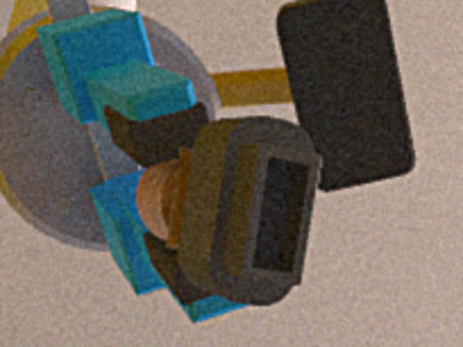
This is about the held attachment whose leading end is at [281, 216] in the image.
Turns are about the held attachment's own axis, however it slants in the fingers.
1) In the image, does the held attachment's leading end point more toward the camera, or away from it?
Toward

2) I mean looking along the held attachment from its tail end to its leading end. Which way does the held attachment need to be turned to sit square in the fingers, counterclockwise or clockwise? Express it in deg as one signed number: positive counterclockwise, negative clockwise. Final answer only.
-27

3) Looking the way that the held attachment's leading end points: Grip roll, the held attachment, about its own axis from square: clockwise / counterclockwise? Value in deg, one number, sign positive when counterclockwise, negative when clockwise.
27
